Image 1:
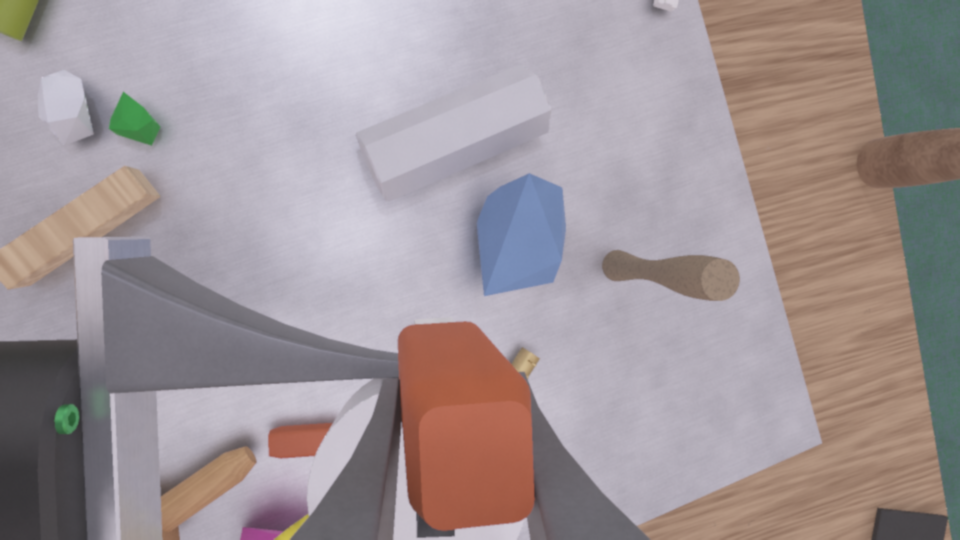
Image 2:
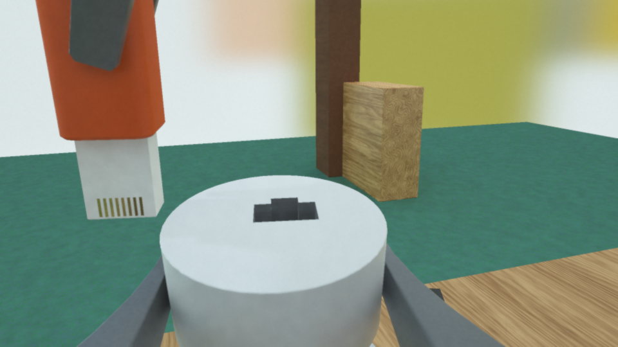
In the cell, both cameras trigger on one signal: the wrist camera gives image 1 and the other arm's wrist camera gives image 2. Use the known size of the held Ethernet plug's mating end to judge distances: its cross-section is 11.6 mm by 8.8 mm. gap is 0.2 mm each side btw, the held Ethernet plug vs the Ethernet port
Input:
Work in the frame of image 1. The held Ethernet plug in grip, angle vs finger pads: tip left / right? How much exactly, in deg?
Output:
5° left
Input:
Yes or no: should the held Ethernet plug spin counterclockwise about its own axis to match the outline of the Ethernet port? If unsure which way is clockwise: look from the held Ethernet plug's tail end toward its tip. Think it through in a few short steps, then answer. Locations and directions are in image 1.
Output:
Across its tip, its midline runs from (409, 351) to (458, 348)
Matched to the Ethernet port, that would run from (409, 351) to (458, 349)
So it's rolled about 2° counterclockwise
Answer: no
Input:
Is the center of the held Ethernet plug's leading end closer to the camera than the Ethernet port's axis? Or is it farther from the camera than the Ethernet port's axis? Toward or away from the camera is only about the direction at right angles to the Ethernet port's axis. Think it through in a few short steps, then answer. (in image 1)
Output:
Image 1: tip at (434, 350), Ethernet port at (435, 505)
Image 2: tip at (127, 211), Ethernet port at (285, 211)
Let g be the gap along the axis, d the offset away from image 1's camera, and s the offset to the right in image 1
s ≈ -2.0 mm
In image 1 it looks -26.0 mm out along the axis: 0.39 g + 0.92 d + 0.02 s = -26.0
In image 2 it looks 1.0 mm out along the axis: 0.87 g - 0.03 d + 0.48 s = 1.0
Solving: g = 1.3 mm, d = -28.8 mm
Answer: closer
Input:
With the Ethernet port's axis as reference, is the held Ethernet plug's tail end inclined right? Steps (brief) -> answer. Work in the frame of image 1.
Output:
Tip at (434, 350)
50 mm back along its center line: (468, 442)
If it were straight, that would be at (424, 437)
The difference has a component of 44.7 px right
At about 9.64 px/mm, that's 44.7 / 9.64 = 4.6 mm
Its tail end leans asin(4.6 / 50) = 5° that way, so its tip points left
Answer: yes
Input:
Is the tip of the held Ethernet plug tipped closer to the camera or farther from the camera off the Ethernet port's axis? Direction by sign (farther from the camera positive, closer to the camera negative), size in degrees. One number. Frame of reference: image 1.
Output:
0
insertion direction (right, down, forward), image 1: [-0.05, -0.05, 1.00]
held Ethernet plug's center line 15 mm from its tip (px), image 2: (116, 131)
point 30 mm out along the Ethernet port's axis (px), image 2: (281, 48)
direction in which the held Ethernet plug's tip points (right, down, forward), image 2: [-0.01, 0.95, 0.31]
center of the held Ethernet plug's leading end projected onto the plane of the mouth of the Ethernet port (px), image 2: (129, 217)
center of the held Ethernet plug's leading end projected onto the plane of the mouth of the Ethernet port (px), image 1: (434, 348)
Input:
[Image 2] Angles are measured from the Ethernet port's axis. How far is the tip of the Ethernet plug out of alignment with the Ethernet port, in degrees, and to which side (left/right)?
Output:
2 degrees, left
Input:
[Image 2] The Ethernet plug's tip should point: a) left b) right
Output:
b
